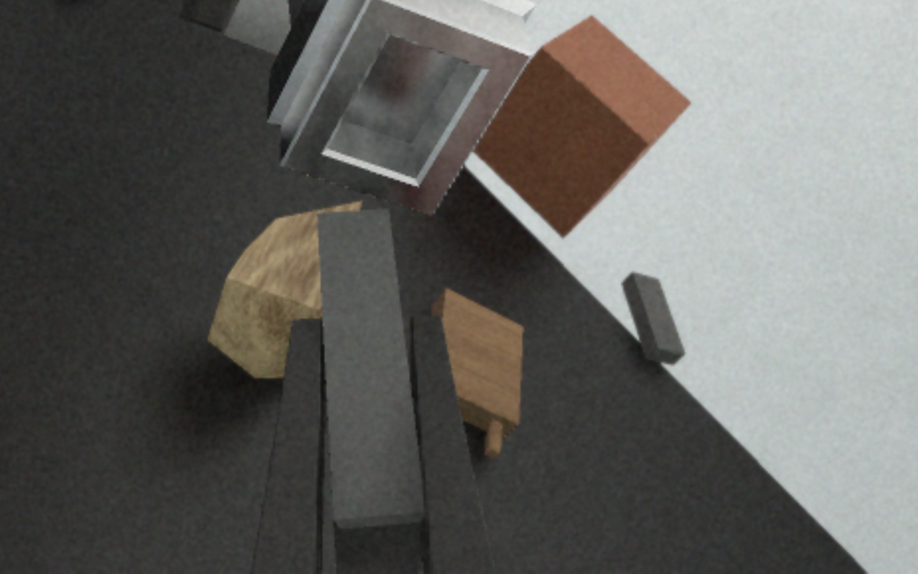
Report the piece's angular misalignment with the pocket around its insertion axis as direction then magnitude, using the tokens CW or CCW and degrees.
CCW 25.6

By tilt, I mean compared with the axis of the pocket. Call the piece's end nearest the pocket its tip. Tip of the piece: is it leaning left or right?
Left.

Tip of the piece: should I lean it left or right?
Right.

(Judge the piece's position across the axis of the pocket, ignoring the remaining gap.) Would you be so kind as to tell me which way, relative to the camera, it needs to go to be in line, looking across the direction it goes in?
Toward the camera

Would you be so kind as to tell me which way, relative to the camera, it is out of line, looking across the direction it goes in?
Away from the camera

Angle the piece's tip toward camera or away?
away

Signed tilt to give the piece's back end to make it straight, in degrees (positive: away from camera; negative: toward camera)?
-7.1°

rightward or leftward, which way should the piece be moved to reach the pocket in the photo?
rightward

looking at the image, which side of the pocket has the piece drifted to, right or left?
left

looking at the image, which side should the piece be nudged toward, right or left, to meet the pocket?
right
